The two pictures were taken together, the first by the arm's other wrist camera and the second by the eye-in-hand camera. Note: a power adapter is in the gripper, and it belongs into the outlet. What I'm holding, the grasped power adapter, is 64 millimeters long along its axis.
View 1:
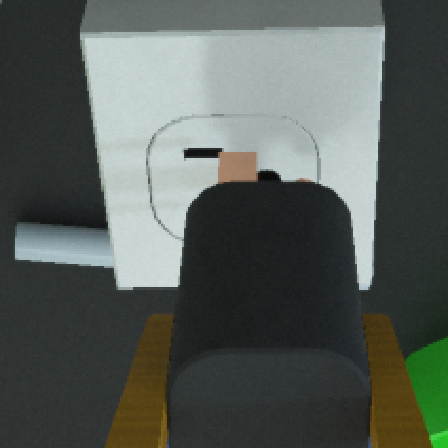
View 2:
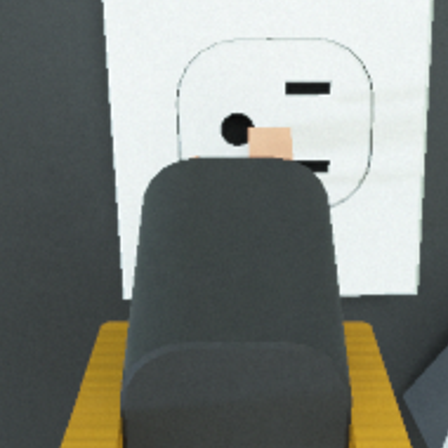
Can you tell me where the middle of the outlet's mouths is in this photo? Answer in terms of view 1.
(233, 182)

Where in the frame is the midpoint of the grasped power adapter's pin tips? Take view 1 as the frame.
(268, 188)

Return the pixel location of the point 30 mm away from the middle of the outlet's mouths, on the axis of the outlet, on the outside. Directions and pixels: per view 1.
(230, 292)

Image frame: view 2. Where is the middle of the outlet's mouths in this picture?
(275, 128)

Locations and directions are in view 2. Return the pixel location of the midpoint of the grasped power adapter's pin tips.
(235, 168)

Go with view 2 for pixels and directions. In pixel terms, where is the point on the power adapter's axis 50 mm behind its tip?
(235, 359)

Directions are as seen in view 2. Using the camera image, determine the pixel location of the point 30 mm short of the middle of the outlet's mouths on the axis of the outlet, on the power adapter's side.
(280, 199)

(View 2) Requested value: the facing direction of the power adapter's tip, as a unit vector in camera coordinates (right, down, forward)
[0.00, -0.61, 0.79]

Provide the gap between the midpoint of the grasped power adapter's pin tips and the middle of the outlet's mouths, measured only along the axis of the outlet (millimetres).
7.2 mm

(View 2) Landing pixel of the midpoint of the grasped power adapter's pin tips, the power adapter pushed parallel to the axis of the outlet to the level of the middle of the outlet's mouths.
(235, 152)

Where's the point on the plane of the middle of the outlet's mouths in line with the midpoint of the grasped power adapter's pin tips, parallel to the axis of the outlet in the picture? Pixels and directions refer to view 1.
(268, 164)

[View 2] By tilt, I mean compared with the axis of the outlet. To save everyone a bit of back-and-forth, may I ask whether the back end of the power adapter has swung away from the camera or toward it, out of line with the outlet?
Away

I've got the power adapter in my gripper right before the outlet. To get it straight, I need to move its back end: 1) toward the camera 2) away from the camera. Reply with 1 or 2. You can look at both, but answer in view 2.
1

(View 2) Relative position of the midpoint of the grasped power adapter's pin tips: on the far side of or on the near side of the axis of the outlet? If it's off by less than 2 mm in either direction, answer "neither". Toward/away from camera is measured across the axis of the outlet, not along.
far side

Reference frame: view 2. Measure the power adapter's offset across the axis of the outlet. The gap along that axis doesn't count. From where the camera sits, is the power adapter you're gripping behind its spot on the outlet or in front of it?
Behind

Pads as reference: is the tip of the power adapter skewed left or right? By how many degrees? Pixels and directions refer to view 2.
0.0°

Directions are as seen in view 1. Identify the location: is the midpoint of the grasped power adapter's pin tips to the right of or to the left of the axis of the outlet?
right

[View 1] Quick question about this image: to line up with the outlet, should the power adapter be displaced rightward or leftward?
It should be displaced leftward.
